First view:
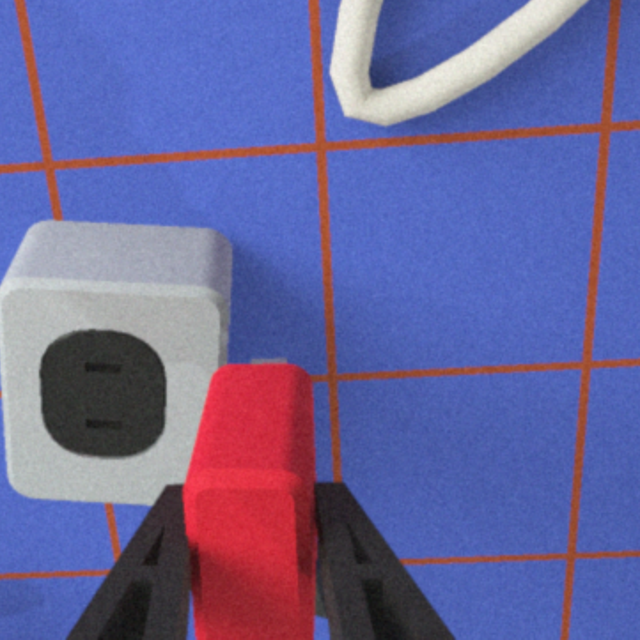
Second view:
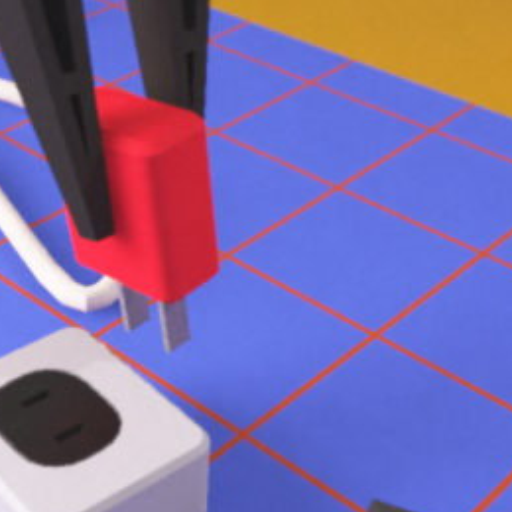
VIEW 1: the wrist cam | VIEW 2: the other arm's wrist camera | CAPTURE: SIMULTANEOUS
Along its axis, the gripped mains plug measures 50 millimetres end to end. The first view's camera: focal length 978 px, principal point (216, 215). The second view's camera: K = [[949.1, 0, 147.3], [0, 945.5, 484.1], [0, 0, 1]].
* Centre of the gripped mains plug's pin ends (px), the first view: (271, 393)
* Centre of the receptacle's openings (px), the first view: (103, 396)
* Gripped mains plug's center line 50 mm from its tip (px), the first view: (248, 575)
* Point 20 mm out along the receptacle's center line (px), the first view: (85, 467)
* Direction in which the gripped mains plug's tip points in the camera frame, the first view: [0.11, -0.31, 0.94]
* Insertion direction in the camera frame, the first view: [0.04, -0.42, 0.91]
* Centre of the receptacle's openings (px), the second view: (52, 415)
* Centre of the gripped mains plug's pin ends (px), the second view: (157, 335)
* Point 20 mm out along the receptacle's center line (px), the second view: (43, 338)
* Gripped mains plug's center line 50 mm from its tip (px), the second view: (121, 112)
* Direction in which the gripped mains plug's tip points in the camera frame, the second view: [0.14, 0.70, 0.70]
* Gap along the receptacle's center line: 2.5 mm
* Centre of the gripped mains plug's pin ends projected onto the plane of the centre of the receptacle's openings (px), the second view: (157, 344)
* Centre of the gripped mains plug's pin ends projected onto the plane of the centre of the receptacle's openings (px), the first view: (271, 385)
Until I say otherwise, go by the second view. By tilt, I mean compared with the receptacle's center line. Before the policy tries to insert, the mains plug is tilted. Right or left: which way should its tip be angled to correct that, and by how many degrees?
Left, 7 degrees
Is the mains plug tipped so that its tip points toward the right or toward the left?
Its tip points toward the right.
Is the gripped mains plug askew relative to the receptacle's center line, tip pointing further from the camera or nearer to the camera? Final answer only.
Nearer
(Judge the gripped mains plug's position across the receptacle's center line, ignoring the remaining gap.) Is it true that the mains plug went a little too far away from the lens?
Yes
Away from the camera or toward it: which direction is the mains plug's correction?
Toward the camera.
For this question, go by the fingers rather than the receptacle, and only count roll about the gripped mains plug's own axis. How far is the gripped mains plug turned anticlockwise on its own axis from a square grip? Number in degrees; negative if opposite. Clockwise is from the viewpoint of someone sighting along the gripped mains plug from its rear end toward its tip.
2
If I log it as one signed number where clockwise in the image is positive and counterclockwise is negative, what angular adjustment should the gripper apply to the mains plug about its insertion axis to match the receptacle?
6°
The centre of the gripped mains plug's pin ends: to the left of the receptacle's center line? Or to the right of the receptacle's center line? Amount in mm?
Right, 23.1 mm
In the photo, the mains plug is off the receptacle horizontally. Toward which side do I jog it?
The left side
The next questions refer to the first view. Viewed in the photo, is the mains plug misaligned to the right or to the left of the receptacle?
Right
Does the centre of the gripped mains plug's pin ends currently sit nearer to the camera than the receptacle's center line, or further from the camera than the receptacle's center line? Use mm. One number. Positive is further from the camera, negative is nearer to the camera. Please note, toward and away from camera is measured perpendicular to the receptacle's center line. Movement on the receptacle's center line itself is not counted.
-7.1
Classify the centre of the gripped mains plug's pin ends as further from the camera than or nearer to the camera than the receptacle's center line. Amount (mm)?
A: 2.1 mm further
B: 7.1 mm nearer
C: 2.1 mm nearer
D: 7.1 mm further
B
